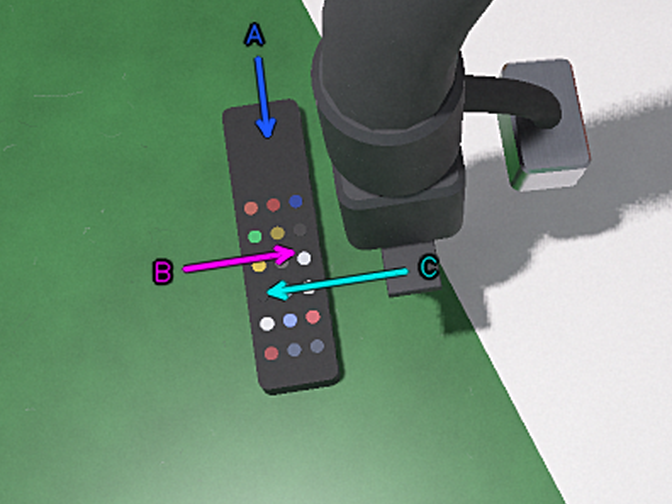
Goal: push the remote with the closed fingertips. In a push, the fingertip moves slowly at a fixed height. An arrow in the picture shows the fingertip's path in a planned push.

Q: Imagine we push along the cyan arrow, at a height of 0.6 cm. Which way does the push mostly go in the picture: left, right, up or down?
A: left

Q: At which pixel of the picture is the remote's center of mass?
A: (280, 245)

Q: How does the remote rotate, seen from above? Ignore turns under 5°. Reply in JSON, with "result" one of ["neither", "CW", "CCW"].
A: {"result": "CW"}
